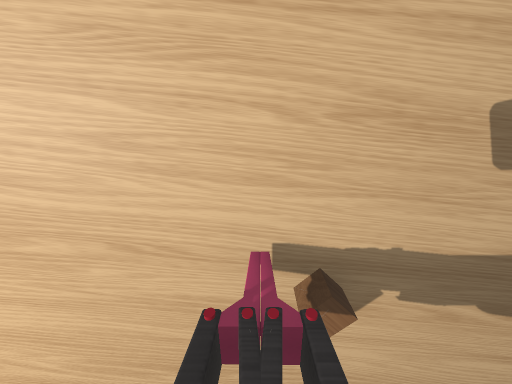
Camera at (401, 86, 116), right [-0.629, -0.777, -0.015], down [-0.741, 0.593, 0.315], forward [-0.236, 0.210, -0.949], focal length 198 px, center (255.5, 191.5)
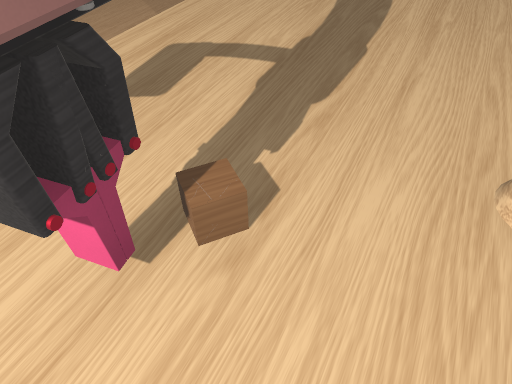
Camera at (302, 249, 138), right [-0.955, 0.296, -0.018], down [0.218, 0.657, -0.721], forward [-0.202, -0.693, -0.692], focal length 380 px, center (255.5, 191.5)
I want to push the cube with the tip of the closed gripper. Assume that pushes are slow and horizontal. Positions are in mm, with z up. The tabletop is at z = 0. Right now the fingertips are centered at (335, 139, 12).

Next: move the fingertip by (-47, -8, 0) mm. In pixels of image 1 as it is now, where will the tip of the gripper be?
(313, 305)

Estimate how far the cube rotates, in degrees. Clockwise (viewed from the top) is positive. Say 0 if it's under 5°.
-45
